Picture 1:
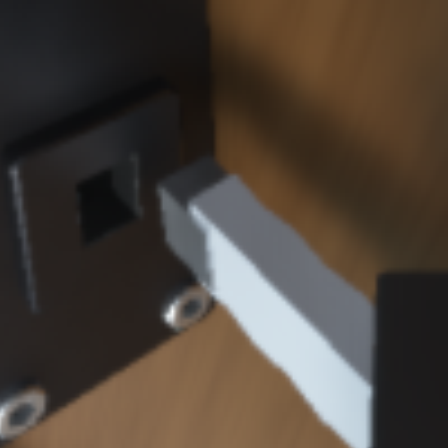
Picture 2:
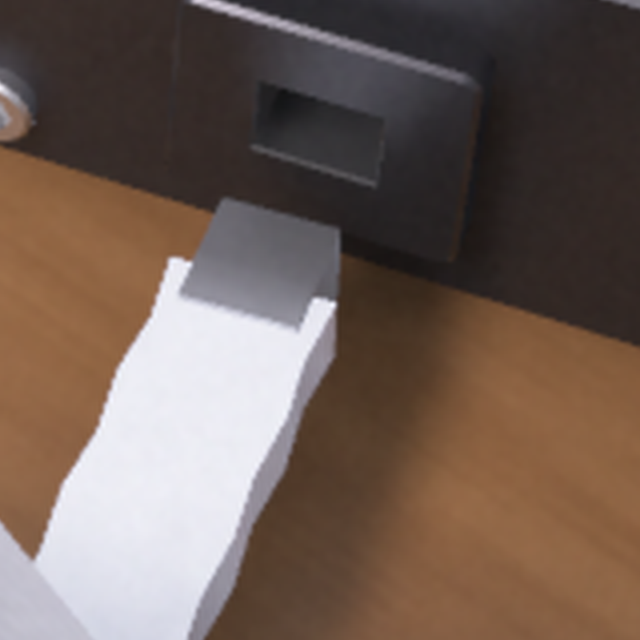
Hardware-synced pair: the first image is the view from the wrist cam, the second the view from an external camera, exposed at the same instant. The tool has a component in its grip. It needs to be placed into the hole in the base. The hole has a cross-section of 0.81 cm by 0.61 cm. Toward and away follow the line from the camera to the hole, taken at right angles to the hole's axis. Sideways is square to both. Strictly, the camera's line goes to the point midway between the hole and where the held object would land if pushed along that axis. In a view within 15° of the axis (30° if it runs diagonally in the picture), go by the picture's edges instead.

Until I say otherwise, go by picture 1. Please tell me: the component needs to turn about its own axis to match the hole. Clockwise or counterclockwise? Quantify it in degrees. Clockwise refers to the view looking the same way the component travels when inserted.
clockwise, 3°
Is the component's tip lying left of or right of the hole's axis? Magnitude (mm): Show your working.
Tip at (186, 196), hole at (109, 201)
Gap along the axis ≈ 3.9 mm
Pushed straight in, it lands at (166, 175)
Its miss has a component of 59.6 px right
Scale that way ≈ 10.65 px/mm
Offset = 59.6 / 10.65 = 5.6 mm
Final answer: right, 5.6 mm
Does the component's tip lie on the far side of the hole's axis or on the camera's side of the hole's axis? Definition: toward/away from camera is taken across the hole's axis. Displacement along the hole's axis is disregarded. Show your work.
Picture 1: tip at (186, 196), hole at (109, 201)
Picture 2: tip at (281, 242), hole at (316, 134)
Let g be the gap along the axis, d the offset away from picture 1's camera, and s the offset to the right in picture 1
s ≈ 5.6 mm
In picture 1 it looks 5.0 mm out along the axis: 0.74 g + 0.68 d - 0.02 s = 5.0
In picture 2 it looks 0.8 mm across the axis (right is positive): -0.79 d + 0.61 s = 0.8
Solving: g = 3.9 mm, d = 3.3 mm
Final answer: far side
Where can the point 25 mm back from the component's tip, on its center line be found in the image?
(343, 358)
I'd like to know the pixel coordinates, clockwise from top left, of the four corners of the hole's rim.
(77, 184), (133, 156), (139, 218), (84, 247)
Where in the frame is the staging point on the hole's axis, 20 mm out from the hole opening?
(220, 329)
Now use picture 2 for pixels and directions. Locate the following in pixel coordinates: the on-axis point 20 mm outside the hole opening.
(210, 366)
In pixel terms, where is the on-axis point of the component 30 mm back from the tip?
(117, 604)
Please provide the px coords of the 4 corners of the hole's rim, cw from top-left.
(259, 82), (383, 120), (374, 184), (252, 147)
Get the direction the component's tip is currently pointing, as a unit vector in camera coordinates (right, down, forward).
[0.41, -0.68, 0.61]
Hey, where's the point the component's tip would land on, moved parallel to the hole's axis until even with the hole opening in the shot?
(301, 198)
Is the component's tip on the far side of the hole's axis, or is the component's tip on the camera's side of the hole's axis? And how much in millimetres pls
far side, 6.4 mm
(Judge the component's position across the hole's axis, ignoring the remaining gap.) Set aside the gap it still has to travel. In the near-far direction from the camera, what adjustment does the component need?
Move it nearer the camera.
